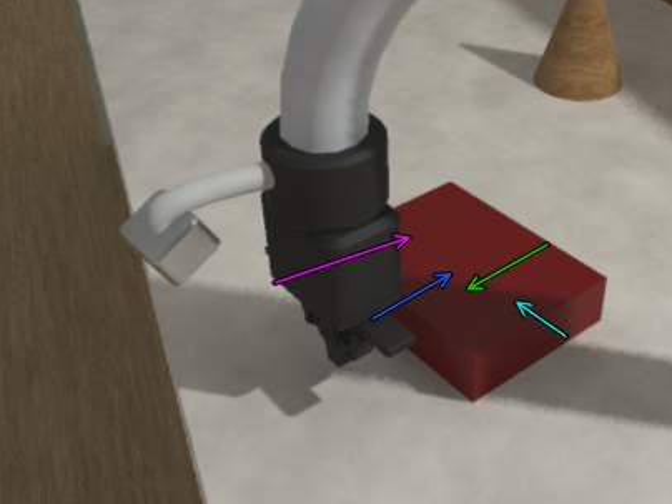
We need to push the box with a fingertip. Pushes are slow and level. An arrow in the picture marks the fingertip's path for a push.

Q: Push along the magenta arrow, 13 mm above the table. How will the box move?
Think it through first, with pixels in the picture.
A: The push goes from [274, 282] to [408, 237].
In the picture, it goes mostly right.
The center of mass is at [460, 279]. Projected to the push's height, it's at [460, 285].
The push's line passes above the center of mass.
Pushing right, above the center of mass, turns it clockwise.
Answer: It slides, and turns clockwise by about 35° (seen from above).
